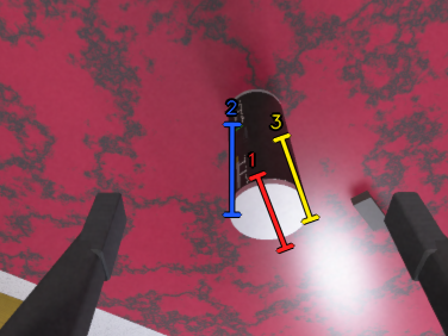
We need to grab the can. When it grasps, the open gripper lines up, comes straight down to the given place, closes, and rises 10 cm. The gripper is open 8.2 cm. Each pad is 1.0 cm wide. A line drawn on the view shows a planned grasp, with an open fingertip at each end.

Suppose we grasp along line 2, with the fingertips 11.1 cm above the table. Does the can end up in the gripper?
No
